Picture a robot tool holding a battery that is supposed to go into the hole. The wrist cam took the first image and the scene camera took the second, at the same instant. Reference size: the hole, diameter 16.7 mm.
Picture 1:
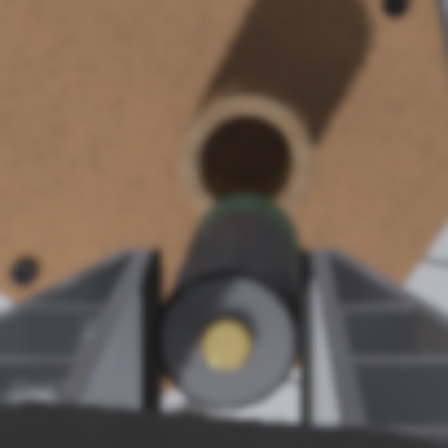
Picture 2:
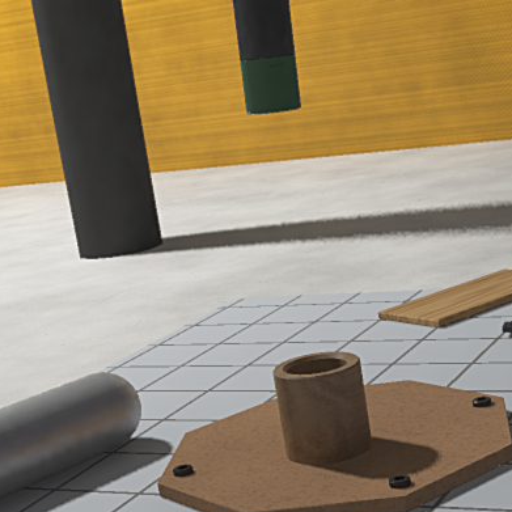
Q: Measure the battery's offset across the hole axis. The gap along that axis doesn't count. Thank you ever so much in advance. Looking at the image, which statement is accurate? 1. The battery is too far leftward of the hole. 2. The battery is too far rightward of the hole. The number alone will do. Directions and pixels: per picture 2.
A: 1
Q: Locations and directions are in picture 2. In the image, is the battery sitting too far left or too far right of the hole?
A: Left
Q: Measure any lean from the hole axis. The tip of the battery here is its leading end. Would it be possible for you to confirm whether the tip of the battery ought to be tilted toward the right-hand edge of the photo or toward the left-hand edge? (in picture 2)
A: It ought to be tilted toward the right-hand edge.
